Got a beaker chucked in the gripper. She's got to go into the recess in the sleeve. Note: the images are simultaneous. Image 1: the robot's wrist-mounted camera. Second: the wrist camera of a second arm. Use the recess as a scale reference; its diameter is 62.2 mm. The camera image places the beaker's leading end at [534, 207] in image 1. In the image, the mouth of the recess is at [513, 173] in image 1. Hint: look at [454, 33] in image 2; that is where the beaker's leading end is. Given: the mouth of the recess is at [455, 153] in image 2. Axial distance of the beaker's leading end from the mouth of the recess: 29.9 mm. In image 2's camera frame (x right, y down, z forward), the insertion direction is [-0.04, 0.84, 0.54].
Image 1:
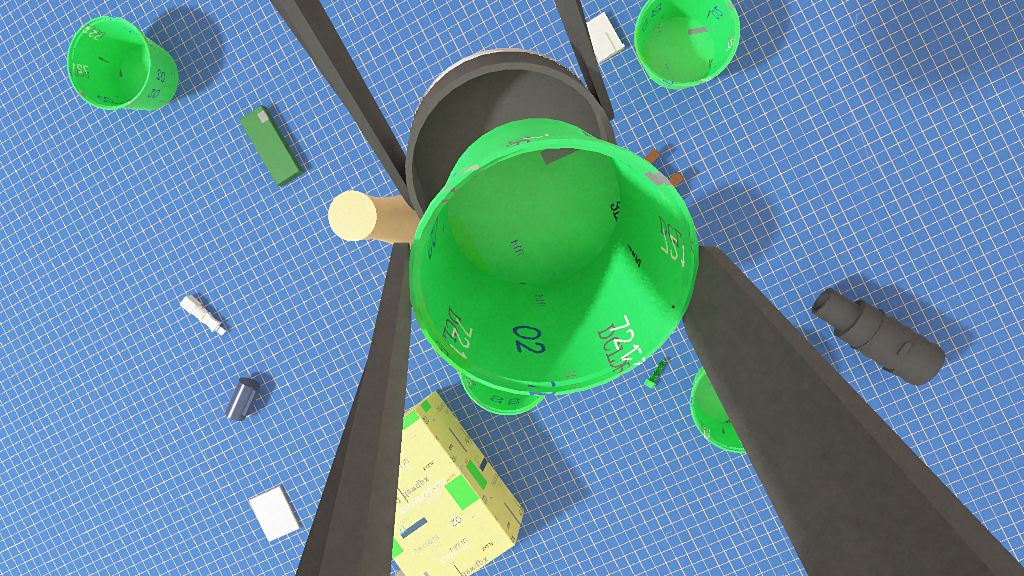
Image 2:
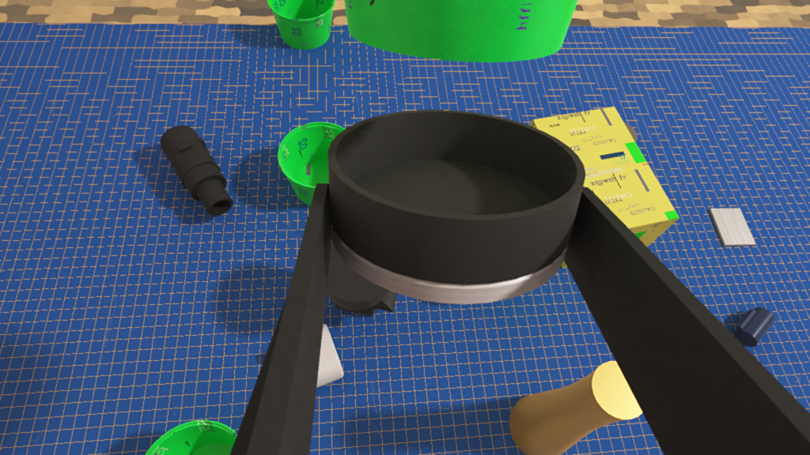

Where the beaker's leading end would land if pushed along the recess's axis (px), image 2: [443, 152]
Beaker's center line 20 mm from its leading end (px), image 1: [543, 239]
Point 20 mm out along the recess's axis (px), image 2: [463, 77]
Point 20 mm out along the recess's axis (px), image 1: [519, 197]
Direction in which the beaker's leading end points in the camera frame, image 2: [-0.05, 0.84, 0.54]
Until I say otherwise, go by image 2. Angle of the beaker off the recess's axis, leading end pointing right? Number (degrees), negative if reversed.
0
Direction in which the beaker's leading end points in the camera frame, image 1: [-0.08, -0.50, 0.86]
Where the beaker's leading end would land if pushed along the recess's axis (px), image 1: [522, 169]
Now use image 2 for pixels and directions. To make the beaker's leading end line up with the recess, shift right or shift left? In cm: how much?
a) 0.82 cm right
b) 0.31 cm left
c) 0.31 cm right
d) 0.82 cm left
c
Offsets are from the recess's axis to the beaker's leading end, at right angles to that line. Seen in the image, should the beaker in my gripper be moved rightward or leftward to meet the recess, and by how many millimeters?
Rightward, 3.1 mm
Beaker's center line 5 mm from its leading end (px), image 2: [456, 10]
